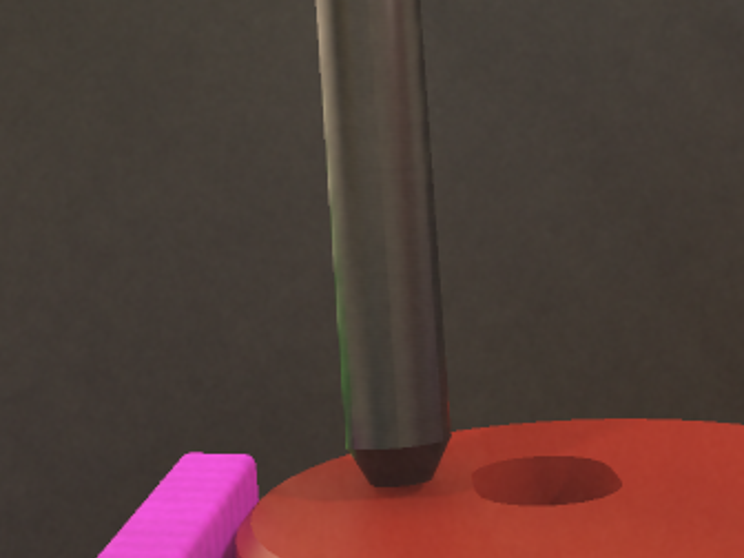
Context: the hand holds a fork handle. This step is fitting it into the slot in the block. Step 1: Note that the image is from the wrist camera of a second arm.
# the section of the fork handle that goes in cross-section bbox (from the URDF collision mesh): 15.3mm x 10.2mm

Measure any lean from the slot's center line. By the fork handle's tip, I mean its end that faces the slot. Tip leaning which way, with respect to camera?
Toward the camera.
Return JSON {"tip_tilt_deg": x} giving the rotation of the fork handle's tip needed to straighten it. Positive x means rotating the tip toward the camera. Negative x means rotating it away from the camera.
{"tip_tilt_deg": -5}
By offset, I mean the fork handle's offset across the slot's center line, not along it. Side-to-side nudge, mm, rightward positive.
14.2 mm
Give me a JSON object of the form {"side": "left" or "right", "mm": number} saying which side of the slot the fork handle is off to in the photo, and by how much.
{"side": "left", "mm": 14.2}
